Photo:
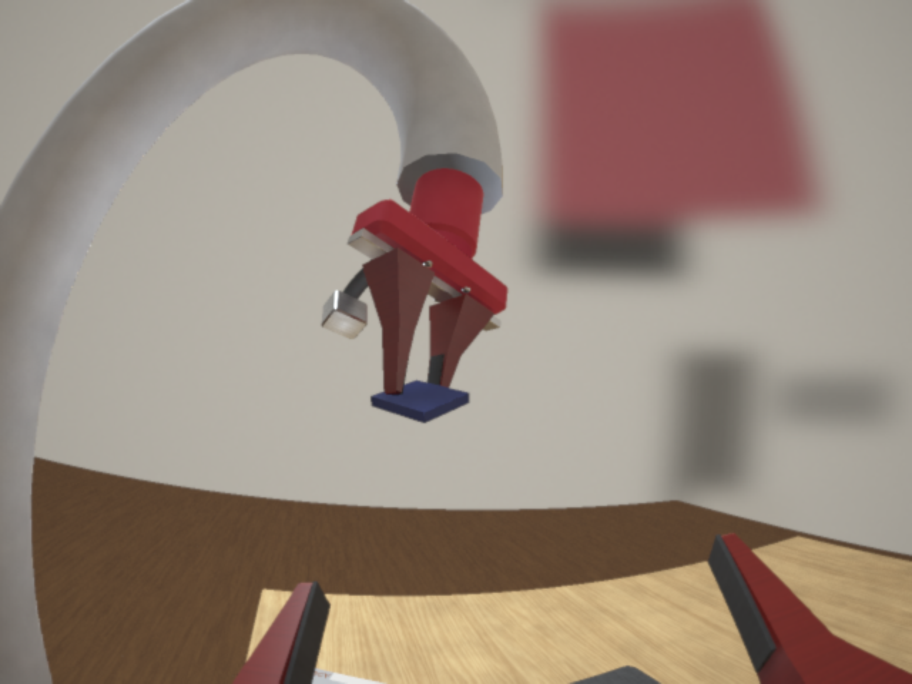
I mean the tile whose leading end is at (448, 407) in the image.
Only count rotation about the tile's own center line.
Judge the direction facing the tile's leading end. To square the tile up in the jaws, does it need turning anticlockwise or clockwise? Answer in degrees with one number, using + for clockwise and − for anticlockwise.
32
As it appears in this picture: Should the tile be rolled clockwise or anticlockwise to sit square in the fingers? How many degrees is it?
Clockwise, 32°
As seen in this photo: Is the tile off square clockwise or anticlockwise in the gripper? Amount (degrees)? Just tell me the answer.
Anticlockwise, 32°
